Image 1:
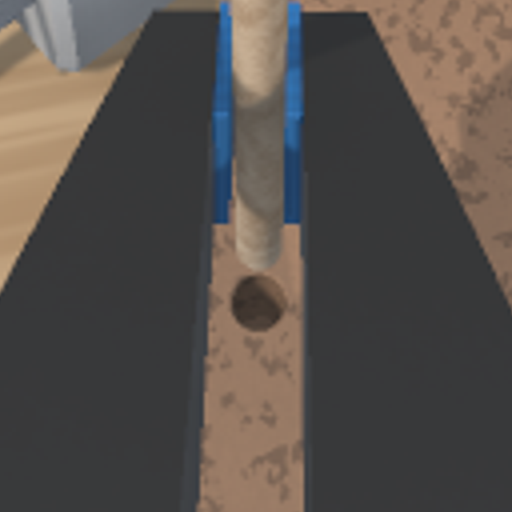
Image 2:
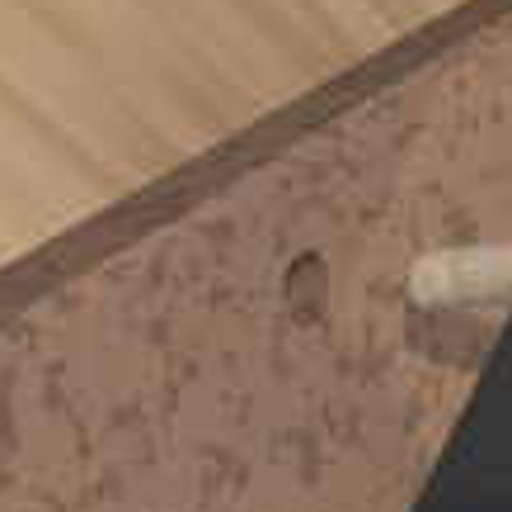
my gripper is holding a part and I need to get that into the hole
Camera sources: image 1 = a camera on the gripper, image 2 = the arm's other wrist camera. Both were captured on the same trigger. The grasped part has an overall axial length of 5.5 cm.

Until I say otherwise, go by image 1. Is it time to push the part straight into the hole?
Yes. It's lined up and straight, so push it straight in.
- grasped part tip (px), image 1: (259, 246)
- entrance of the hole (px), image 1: (258, 300)
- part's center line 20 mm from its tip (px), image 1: (259, 157)
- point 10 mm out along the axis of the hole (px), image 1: (258, 263)
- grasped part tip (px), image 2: (429, 279)
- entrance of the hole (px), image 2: (309, 288)
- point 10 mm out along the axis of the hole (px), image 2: (390, 280)
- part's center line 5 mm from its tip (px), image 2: (472, 275)
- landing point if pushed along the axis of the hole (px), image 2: (309, 291)
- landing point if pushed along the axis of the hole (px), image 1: (259, 302)
